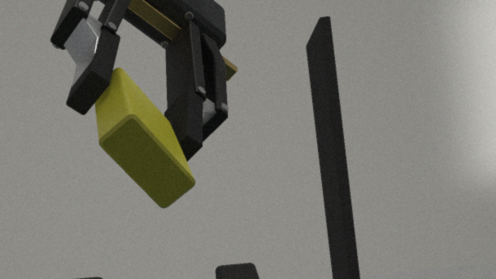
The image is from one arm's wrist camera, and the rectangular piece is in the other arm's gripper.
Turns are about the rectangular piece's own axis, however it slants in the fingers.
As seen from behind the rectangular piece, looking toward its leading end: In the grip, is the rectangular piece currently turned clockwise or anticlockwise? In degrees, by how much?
Anticlockwise, 14.0°
